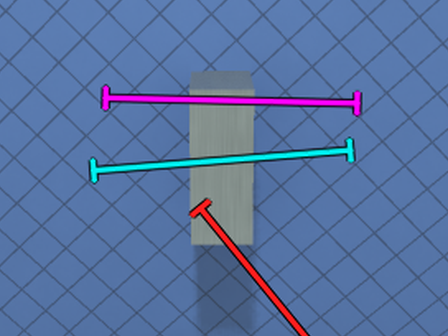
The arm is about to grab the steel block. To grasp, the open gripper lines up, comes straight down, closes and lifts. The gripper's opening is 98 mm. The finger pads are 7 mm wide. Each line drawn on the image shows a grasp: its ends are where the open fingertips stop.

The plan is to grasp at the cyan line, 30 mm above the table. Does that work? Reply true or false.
true
